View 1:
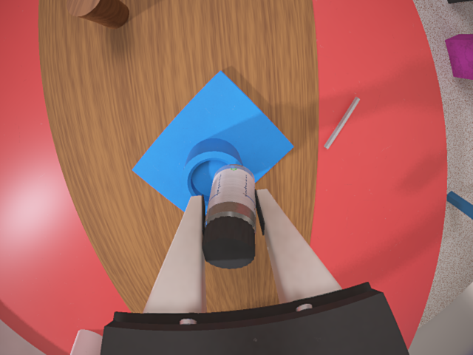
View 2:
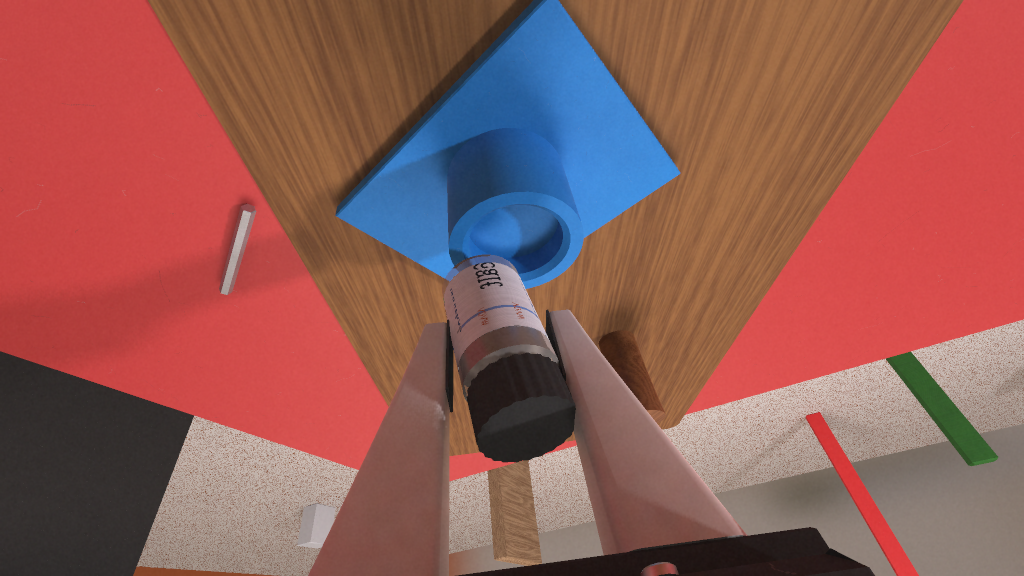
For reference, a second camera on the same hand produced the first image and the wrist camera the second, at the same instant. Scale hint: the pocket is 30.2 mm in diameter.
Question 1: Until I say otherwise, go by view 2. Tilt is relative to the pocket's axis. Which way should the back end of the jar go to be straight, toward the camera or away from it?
Away from the camera, by 11°.
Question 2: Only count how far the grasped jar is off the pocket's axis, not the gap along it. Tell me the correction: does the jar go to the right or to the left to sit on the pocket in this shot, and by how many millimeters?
To the right, 12.8 millimeters
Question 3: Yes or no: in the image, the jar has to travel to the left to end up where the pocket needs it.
No
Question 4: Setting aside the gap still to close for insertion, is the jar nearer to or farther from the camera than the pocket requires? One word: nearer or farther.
farther
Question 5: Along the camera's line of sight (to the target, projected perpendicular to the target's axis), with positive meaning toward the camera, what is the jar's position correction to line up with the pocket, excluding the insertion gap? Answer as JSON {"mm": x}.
{"mm": 4.9}
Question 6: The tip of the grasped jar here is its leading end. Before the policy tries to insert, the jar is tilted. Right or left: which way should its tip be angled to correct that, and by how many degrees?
Right, 9 degrees
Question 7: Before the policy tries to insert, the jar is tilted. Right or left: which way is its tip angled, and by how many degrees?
Left, 9 degrees
